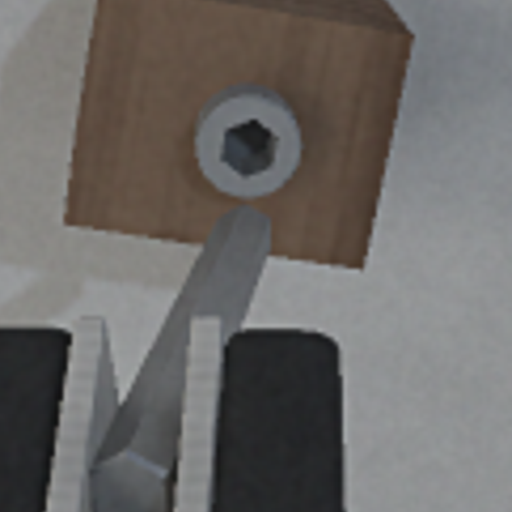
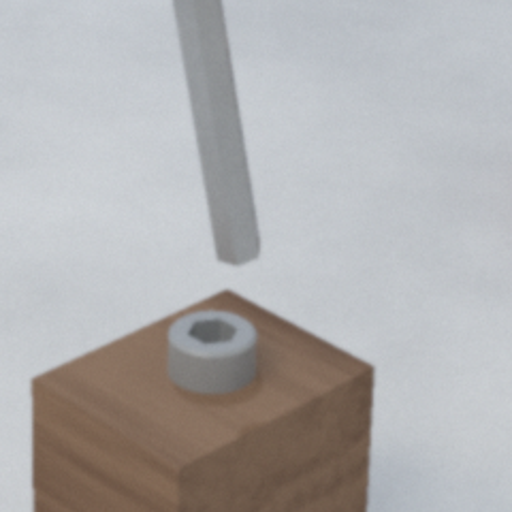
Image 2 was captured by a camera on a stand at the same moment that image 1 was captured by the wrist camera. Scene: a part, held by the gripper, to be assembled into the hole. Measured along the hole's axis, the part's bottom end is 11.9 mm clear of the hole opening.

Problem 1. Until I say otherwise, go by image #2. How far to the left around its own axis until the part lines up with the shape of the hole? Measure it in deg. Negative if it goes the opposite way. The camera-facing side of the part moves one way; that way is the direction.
11.5
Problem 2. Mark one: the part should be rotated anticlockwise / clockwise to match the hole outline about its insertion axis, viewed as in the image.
clockwise
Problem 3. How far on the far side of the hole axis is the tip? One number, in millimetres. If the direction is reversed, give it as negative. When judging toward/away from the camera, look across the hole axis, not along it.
-3.4
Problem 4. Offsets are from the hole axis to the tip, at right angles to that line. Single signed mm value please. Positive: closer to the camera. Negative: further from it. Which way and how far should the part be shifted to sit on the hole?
-3.4
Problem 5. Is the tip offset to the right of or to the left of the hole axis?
Right
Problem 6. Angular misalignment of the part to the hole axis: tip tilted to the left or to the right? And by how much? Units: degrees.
Right, 9.2°
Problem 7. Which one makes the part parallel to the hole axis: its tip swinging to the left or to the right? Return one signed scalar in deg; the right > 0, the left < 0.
-9.2
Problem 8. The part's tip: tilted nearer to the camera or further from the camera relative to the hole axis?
Further
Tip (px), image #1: [245, 231]
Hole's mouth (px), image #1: [249, 148]
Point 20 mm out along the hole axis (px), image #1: [265, 215]
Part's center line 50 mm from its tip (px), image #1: [150, 447]
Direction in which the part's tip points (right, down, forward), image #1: [0.05, -0.23, 0.97]
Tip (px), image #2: [239, 254]
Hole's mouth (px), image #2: [212, 331]
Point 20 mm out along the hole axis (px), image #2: [216, 173]
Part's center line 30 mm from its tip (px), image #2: [200, 18]
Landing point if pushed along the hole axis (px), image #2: [236, 347]
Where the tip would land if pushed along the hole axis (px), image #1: [237, 191]
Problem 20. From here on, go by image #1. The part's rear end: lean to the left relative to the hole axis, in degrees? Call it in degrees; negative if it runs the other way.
9.4
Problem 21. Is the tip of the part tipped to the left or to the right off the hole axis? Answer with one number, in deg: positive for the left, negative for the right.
-9.4
